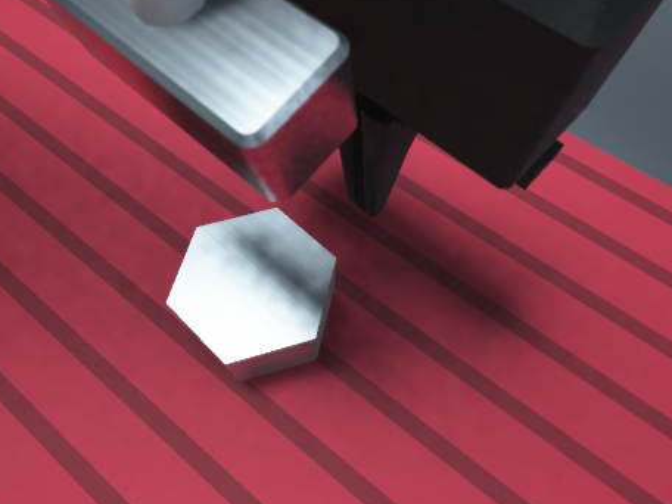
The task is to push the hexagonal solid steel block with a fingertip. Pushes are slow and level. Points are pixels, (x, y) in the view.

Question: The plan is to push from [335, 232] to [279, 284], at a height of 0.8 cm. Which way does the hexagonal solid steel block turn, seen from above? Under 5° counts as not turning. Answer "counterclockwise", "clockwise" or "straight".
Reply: straight
